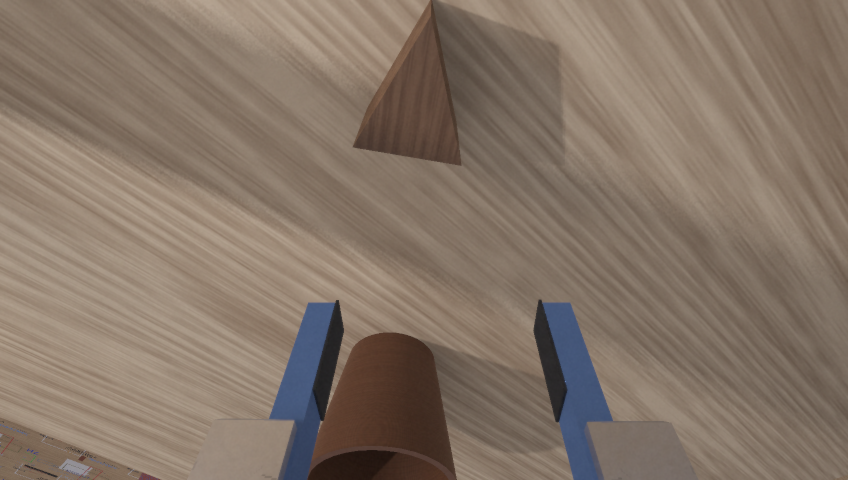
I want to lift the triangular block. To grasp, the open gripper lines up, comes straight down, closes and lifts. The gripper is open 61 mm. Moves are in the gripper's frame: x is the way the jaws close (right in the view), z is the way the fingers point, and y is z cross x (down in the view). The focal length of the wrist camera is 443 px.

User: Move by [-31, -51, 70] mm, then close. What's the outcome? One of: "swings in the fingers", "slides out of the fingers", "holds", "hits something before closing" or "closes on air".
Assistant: hits something before closing
